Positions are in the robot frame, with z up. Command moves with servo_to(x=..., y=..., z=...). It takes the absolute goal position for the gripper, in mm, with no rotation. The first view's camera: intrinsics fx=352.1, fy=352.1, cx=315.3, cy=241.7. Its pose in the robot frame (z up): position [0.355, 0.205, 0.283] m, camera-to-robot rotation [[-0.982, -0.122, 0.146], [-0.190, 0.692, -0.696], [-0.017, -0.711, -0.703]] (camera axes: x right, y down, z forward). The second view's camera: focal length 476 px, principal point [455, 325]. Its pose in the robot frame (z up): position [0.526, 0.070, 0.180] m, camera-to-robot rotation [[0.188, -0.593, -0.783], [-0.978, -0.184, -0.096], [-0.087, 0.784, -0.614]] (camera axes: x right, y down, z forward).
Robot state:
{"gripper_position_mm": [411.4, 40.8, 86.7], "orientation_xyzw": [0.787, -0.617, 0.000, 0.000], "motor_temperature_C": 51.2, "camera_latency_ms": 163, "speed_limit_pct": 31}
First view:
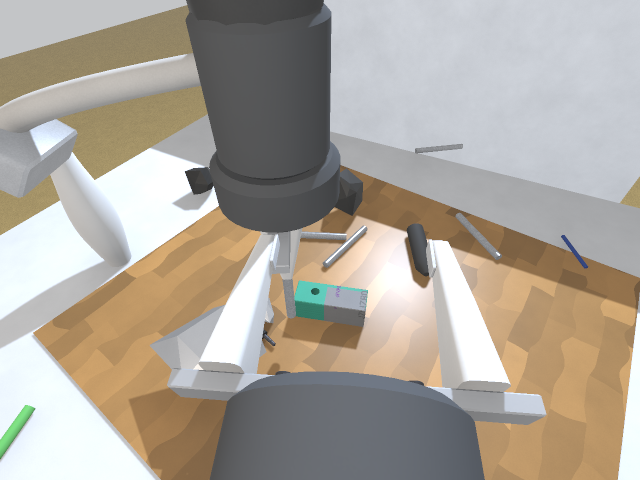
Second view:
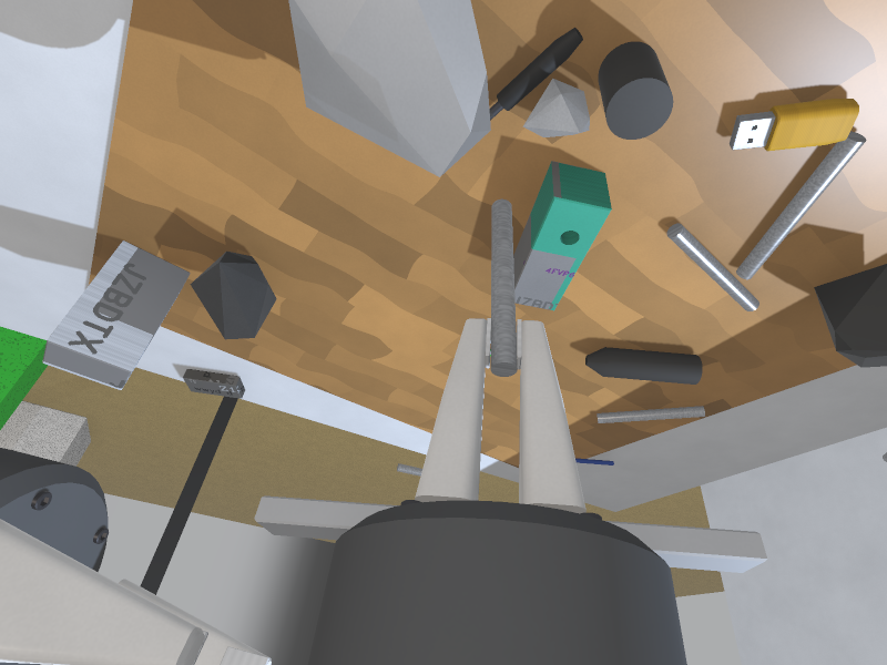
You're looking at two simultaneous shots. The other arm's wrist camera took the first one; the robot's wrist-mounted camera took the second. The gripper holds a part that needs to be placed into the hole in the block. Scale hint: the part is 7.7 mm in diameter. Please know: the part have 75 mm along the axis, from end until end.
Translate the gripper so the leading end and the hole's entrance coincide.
servo_to(x=397.4, y=7.3, z=79.0)
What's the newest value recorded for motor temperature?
51.2 C
